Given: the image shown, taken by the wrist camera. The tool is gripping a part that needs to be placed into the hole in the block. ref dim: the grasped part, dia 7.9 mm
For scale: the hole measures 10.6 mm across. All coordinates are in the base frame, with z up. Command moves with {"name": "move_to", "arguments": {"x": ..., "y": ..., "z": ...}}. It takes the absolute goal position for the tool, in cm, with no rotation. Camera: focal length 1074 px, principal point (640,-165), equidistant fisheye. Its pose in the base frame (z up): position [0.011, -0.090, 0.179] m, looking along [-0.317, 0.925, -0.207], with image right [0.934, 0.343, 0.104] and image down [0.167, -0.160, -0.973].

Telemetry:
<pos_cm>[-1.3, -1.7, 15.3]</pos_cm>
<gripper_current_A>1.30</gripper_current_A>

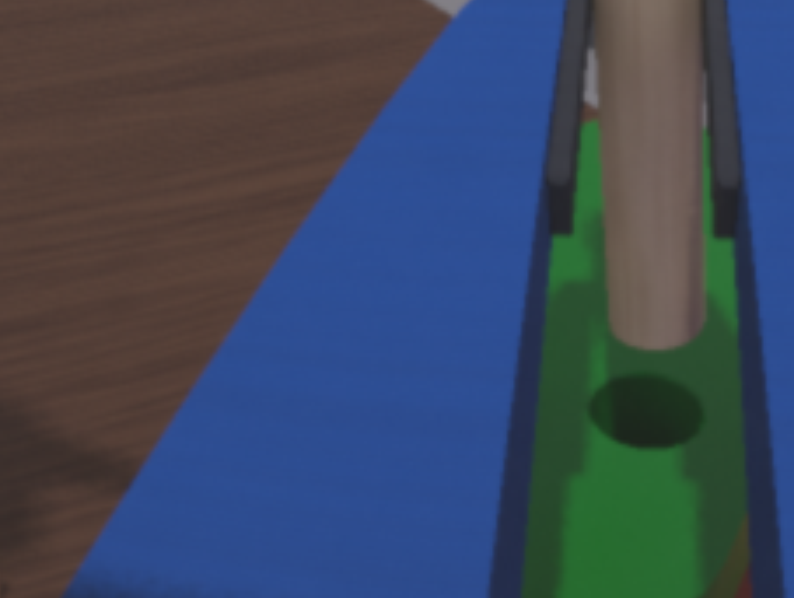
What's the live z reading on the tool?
15.3 cm
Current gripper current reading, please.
1.30 A
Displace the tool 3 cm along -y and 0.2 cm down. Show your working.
Now at [-1.3, -1.7, 15.3]
Move by [0.0, -3.0, -0.2]
x: -1.3 + 0.0 = -1.3
y: -1.7 - 3.0 = -4.7
z: 15.3 - 0.2 = 15.1
Answer: {"name": "move_to", "arguments": {"x": -1.3, "y": -4.7, "z": 15.1}}
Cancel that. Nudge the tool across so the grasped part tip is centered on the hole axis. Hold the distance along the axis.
{"name": "move_to", "arguments": {"x": -1.4, "y": -1.4, "z": 15.3}}
